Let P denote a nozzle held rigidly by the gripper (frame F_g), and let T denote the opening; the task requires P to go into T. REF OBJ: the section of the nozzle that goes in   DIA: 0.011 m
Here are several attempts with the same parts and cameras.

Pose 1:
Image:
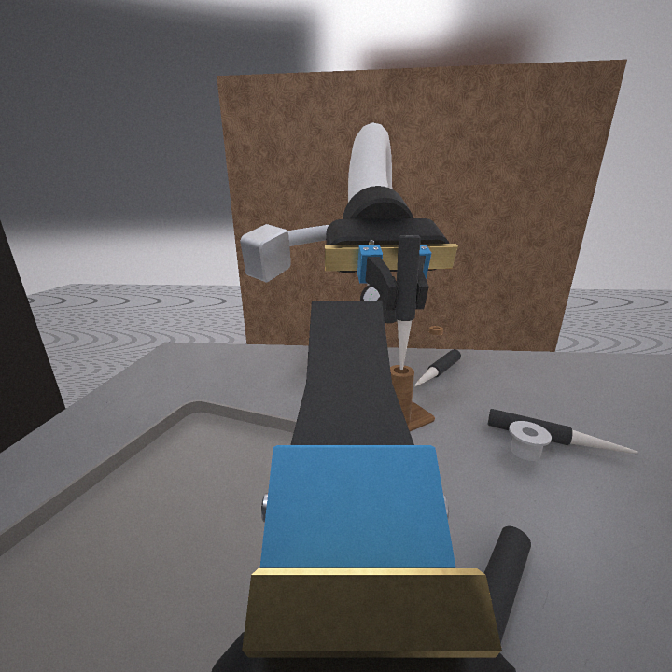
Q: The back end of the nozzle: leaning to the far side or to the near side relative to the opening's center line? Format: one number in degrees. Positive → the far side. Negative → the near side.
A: 1
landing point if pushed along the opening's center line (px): (401, 376)

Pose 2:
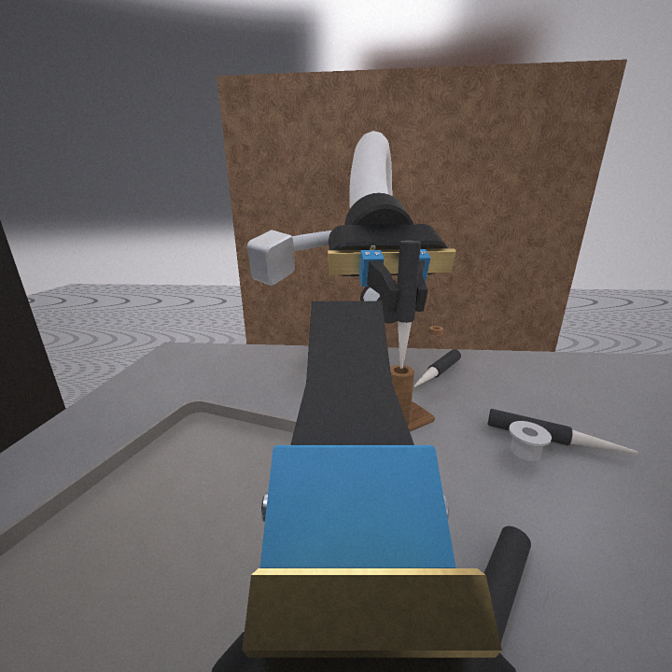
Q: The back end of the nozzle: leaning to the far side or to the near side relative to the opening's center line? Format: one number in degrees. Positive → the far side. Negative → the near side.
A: 0
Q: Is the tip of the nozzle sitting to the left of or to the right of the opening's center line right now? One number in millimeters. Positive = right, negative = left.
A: 0.0
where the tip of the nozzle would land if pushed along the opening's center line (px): (401, 370)

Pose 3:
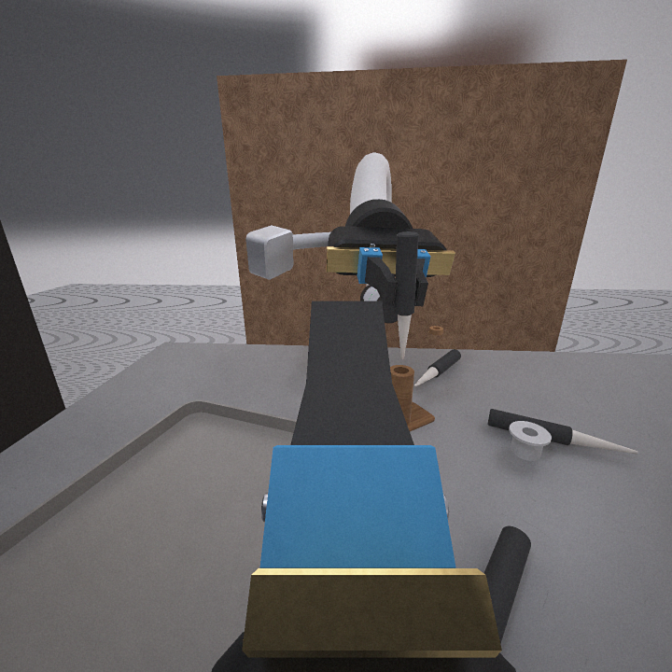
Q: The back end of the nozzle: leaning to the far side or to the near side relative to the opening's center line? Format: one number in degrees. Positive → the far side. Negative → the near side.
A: -7
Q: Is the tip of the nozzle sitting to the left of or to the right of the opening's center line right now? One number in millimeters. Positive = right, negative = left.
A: 0.3
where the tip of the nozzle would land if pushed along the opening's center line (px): (401, 368)

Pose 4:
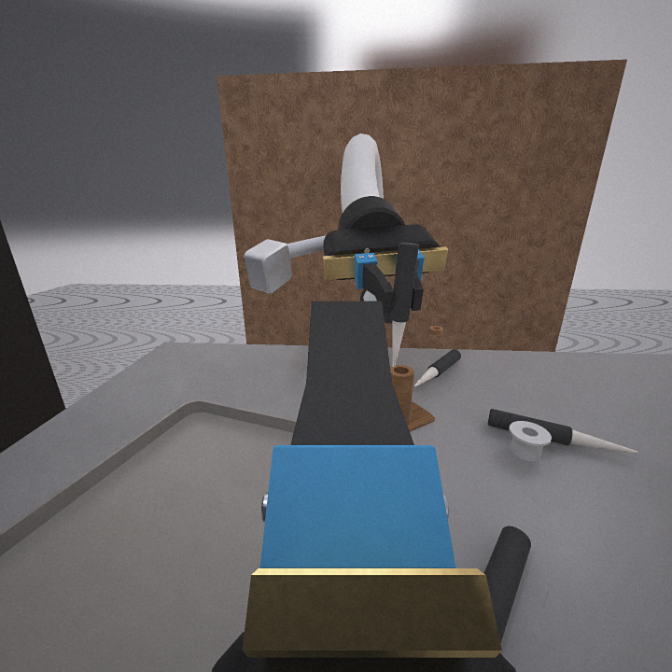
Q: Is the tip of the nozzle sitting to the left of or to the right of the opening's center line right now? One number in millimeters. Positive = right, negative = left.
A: -6.4
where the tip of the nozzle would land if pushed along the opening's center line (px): (393, 366)

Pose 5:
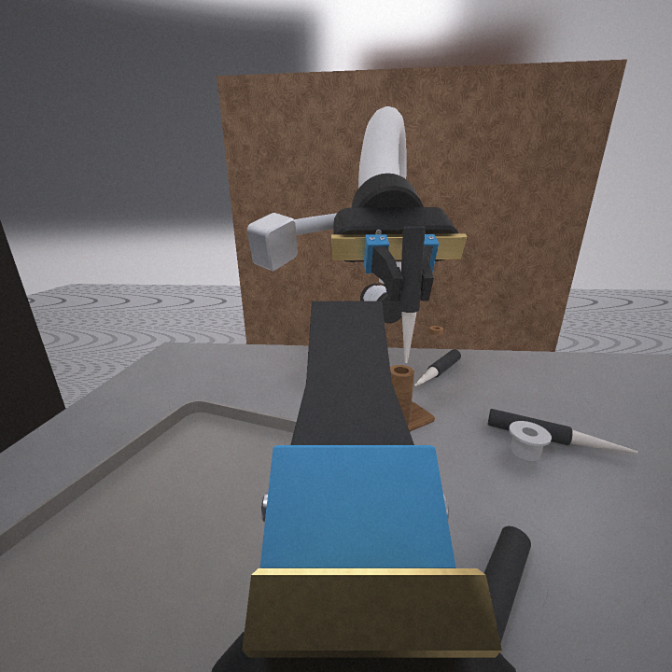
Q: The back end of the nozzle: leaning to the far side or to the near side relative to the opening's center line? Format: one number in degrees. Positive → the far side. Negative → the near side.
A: 3
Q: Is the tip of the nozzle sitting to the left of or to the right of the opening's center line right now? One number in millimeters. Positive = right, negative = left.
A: 3.3
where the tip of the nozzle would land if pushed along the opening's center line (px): (405, 377)
